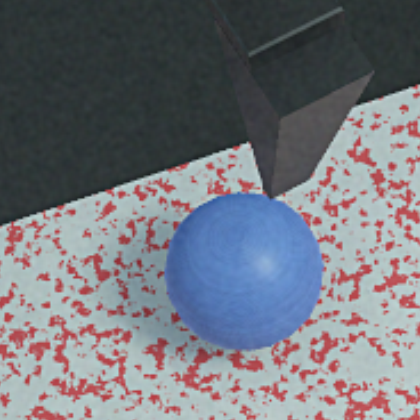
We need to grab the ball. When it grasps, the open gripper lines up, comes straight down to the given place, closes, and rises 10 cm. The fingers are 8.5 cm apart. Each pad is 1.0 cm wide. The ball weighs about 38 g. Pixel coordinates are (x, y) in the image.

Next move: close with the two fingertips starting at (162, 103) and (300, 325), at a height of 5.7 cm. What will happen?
The fingers miss it, and close on air.
